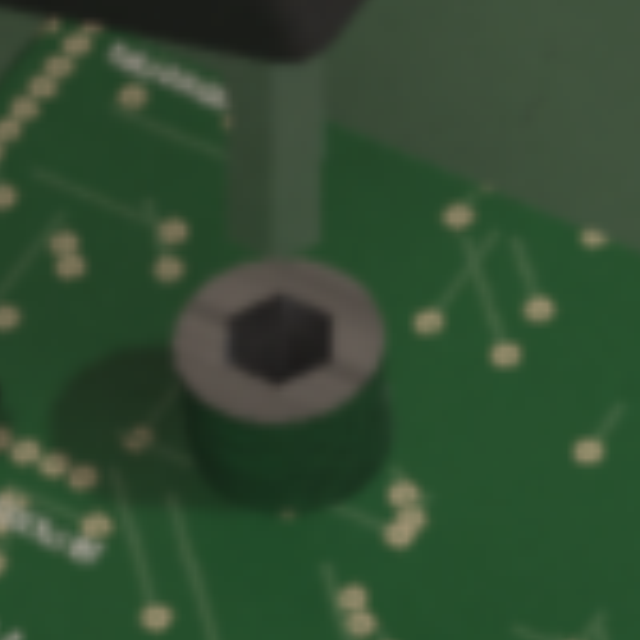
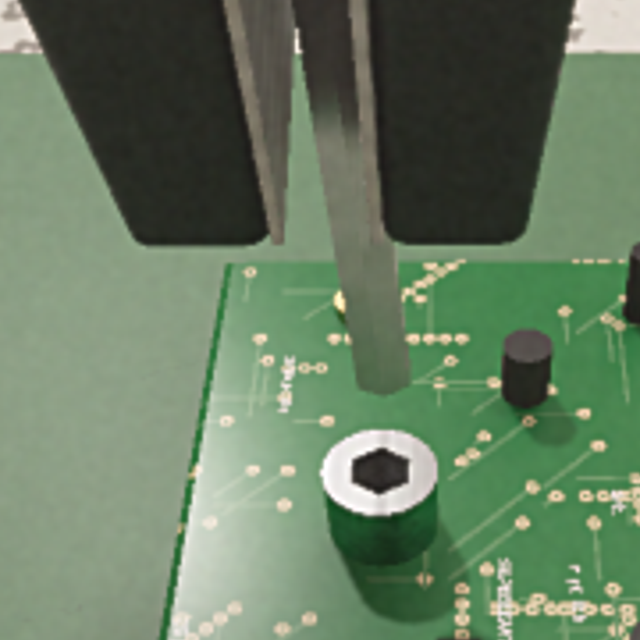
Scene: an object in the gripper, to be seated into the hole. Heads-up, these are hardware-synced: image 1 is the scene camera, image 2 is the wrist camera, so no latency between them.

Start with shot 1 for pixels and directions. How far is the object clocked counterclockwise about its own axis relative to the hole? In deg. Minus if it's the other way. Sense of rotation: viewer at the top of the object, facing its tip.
1

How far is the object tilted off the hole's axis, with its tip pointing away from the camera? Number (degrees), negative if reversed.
-2

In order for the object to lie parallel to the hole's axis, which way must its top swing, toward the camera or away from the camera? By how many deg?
toward, 2 deg

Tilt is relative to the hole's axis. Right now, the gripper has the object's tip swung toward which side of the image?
Left

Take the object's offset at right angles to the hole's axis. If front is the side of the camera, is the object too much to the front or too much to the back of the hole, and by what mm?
Too much to the front, 1.2 mm.

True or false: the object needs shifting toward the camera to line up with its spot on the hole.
False

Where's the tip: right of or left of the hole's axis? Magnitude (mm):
right, 0.4 mm
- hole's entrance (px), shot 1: [278, 339]
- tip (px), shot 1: [274, 225]
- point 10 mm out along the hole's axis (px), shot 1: [258, 181]
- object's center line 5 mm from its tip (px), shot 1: [274, 139]
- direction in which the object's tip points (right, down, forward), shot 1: [-0.07, 0.52, 0.85]
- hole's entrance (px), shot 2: [380, 470]
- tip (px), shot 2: [384, 380]
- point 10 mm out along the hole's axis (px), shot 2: [373, 374]
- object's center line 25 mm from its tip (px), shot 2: [334, 45]
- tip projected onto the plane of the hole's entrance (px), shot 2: [389, 461]
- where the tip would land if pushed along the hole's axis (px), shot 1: [291, 359]
